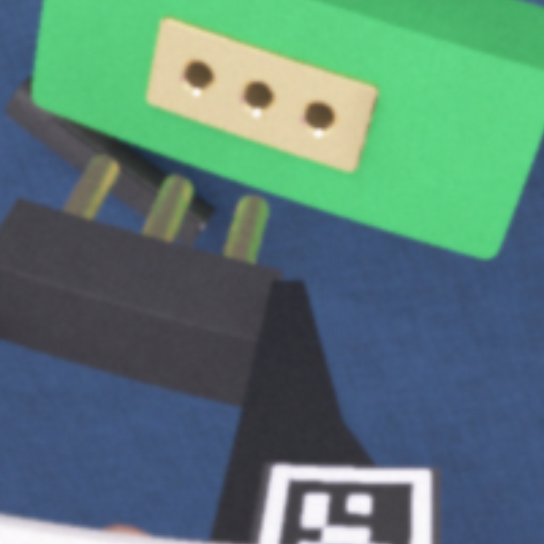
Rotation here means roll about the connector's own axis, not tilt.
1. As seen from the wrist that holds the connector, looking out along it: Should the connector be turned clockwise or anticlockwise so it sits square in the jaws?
anticlockwise
